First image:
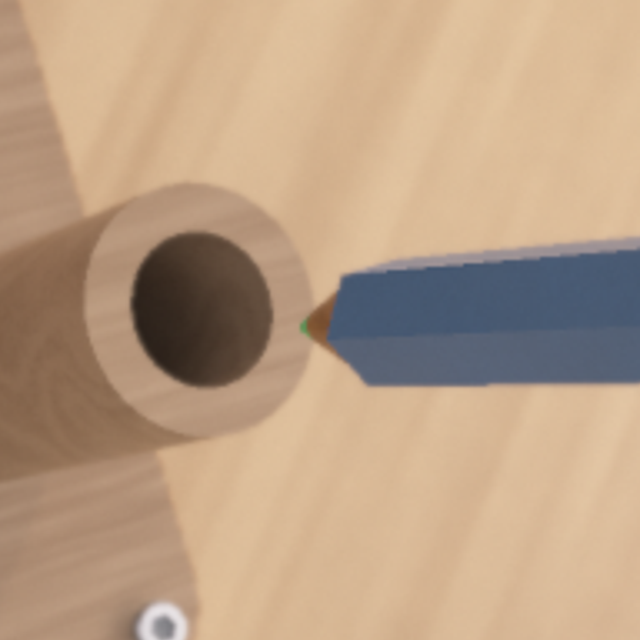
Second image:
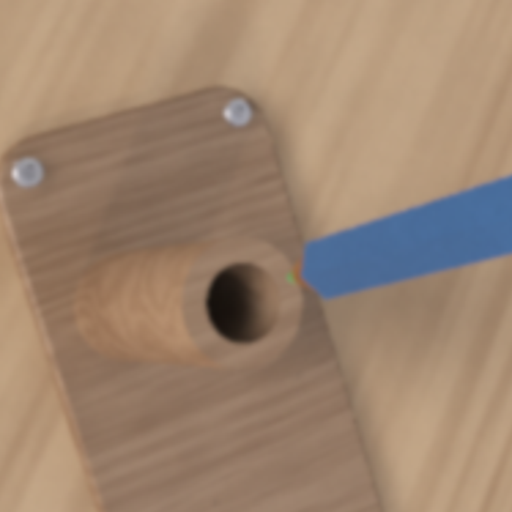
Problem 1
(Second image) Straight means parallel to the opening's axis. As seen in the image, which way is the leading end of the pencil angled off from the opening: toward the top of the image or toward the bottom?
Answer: bottom

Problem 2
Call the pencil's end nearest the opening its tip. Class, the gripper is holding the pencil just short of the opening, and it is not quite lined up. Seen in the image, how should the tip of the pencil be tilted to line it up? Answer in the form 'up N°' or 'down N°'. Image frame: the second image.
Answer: up 6°

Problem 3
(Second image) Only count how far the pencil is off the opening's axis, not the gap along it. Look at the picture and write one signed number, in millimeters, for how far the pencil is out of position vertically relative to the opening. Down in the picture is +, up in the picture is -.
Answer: -3.1 mm
